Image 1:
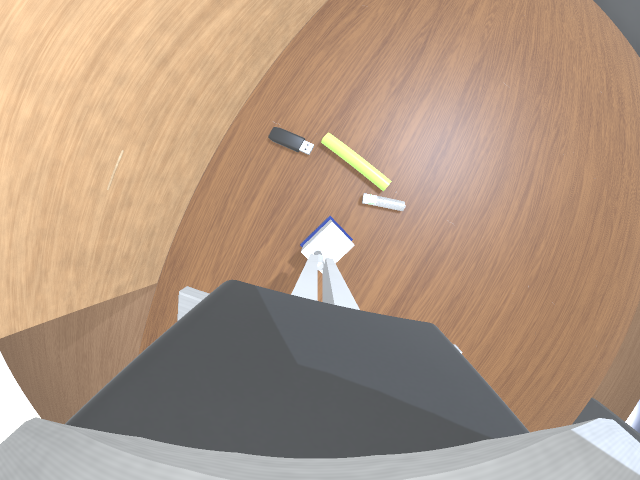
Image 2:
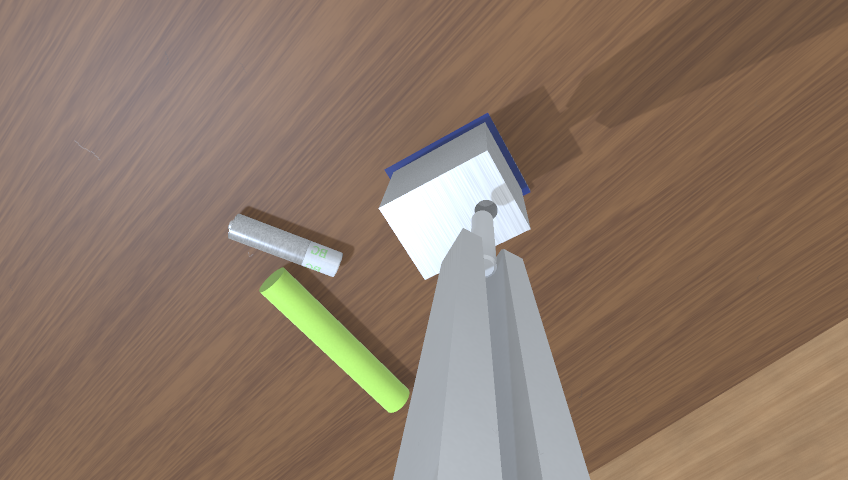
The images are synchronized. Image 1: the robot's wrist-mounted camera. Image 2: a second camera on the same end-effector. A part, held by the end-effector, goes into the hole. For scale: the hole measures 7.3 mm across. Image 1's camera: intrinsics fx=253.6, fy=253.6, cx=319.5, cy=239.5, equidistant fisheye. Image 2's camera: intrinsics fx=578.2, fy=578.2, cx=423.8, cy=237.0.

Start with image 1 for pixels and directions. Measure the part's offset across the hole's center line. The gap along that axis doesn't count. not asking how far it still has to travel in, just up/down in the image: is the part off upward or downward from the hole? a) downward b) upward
a

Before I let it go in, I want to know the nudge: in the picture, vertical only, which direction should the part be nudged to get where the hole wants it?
Up

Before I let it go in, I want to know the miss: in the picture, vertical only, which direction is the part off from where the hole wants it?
Down

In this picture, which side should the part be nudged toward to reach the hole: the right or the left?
It should be nudged toward the left.

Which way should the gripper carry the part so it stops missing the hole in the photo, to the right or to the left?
It should carry it to the left.
